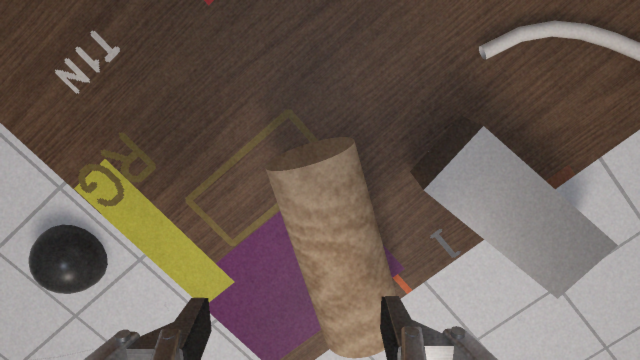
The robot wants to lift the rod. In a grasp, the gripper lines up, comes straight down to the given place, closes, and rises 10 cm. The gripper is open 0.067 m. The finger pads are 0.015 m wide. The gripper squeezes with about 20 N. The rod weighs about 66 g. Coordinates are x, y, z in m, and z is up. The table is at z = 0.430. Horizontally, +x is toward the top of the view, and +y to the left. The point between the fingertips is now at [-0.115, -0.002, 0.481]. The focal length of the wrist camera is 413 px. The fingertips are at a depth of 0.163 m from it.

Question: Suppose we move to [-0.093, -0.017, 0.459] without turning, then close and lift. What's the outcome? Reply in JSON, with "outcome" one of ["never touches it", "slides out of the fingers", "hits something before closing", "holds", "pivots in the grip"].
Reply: {"outcome": "slides out of the fingers"}

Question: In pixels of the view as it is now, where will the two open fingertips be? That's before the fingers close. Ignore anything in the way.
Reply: [256, 237] and [413, 236]

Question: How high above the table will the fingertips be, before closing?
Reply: 0.029 m

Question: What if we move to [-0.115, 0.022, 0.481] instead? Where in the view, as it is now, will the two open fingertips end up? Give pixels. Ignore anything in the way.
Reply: [150, 314] and [320, 312]

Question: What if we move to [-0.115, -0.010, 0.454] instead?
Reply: [244, 277] and [390, 276]

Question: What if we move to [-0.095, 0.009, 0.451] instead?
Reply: [199, 234] and [349, 232]

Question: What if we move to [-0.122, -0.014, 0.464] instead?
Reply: [250, 303] and [402, 302]

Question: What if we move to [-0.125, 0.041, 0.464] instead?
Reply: [124, 310] and [276, 308]

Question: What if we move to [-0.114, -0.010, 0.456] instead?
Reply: [241, 277] and [390, 275]

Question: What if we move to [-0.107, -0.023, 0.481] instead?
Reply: [262, 295] and [435, 293]
